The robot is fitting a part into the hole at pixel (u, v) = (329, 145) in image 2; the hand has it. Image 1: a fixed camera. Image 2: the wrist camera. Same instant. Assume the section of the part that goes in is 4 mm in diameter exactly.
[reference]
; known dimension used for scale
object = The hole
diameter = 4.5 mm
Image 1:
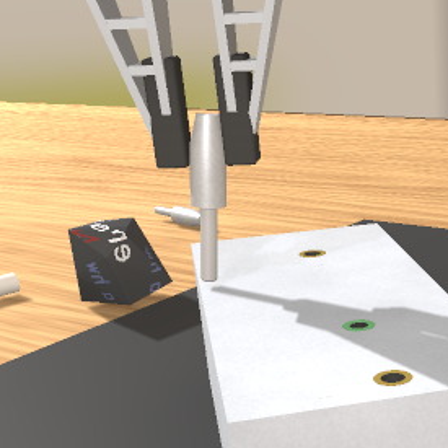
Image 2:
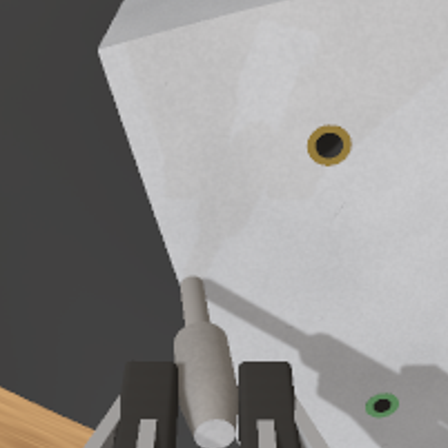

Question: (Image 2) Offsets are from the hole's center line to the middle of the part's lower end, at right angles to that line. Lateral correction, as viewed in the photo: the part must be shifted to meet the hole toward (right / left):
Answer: Right
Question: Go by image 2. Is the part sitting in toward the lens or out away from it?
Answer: out
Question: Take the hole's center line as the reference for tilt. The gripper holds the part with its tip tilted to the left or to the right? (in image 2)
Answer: The tip is tilted to the left.
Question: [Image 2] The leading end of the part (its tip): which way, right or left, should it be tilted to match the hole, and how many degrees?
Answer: Right, 6°
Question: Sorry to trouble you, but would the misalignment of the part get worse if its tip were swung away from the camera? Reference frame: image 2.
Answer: Yes
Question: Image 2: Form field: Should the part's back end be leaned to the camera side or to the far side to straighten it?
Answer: The back end should be leaned 3° to the far side.
